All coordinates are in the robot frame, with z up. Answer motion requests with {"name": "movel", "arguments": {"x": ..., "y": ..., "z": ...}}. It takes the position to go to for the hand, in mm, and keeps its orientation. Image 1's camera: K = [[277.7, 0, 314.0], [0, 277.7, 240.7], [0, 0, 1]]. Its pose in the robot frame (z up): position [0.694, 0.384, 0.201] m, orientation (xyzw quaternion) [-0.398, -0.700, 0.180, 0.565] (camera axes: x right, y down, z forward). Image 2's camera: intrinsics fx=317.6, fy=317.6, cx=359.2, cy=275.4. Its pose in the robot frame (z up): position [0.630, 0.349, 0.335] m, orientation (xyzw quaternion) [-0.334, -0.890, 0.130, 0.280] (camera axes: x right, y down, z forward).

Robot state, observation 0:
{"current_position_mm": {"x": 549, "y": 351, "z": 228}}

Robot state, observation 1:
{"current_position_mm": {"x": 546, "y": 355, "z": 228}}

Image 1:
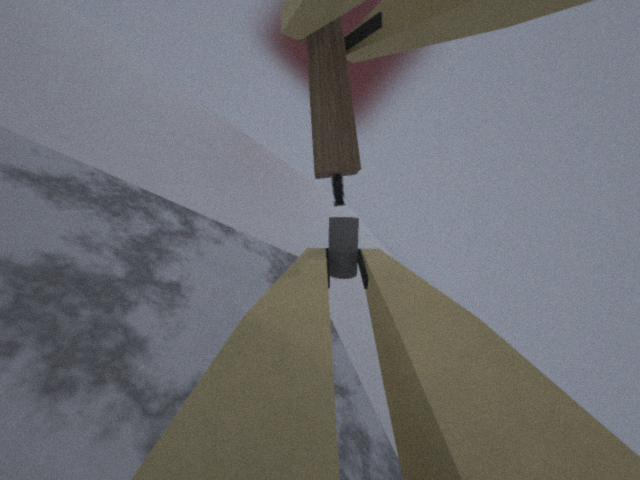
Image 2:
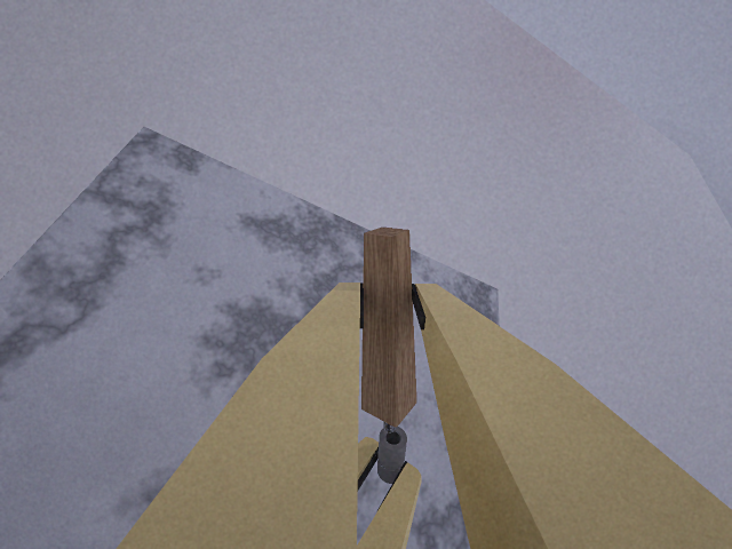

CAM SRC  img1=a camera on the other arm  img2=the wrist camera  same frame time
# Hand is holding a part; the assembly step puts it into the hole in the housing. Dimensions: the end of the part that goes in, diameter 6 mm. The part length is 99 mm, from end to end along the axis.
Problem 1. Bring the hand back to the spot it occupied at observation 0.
{"name": "movel", "arguments": {"x": 549, "y": 351, "z": 228}}
